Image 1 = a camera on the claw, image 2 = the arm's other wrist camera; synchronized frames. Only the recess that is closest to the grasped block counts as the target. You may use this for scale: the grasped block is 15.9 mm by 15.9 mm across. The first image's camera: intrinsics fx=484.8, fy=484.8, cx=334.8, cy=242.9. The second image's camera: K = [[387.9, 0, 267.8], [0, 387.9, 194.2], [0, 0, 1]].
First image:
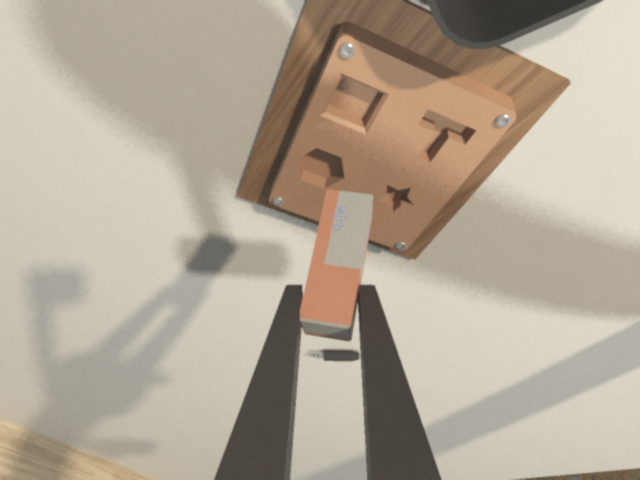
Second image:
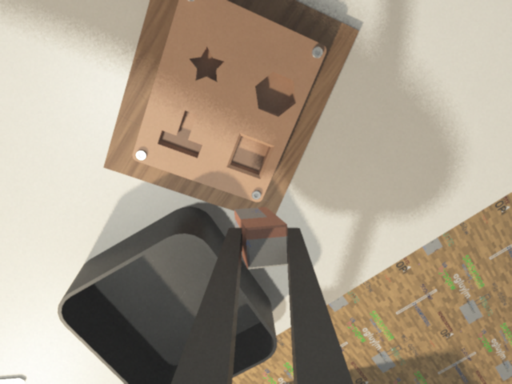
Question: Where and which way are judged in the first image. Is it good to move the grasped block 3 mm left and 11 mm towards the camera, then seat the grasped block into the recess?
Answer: No. That move goes the wrong way. Swing the grasped block's tail end 3.8° right and 15.7° towards the camera, pivoting on its leading end. Roll it 23.2° clockwise, as seen from its tail end. Shift the grasped block 3 mm left and 11 mm away from the camera. Then push it straight in.

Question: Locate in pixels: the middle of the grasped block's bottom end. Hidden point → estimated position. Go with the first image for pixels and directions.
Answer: (350, 202)

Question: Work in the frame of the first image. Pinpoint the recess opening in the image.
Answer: (353, 105)

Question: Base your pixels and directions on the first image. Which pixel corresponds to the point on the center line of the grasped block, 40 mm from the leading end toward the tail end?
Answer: (330, 308)

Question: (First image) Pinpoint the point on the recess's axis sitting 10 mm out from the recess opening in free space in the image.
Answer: (352, 116)

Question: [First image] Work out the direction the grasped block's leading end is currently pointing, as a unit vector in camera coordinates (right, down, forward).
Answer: [0.18, -0.88, 0.44]

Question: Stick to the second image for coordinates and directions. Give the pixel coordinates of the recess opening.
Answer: (250, 156)

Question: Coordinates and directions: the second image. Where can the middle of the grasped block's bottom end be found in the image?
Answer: (251, 223)

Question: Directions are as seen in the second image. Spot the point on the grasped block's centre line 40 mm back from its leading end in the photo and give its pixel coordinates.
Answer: (264, 242)

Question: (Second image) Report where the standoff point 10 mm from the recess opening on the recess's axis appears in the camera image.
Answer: (251, 161)

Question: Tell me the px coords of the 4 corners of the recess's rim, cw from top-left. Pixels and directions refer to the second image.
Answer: (241, 136), (271, 147), (259, 176), (230, 165)

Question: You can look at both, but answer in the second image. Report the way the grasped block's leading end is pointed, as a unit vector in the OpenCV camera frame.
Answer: [-0.18, -0.11, 0.98]

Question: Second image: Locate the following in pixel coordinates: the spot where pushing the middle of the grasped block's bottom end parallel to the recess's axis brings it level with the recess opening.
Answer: (244, 172)

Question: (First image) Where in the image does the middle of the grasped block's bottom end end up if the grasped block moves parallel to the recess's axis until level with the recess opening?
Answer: (363, 85)

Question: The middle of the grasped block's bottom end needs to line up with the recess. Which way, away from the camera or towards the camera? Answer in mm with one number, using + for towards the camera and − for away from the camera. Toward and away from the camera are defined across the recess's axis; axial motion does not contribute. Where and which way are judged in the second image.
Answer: 10

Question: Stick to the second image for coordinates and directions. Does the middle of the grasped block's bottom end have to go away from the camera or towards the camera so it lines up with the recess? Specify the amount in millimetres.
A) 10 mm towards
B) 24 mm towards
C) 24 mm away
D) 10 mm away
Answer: A
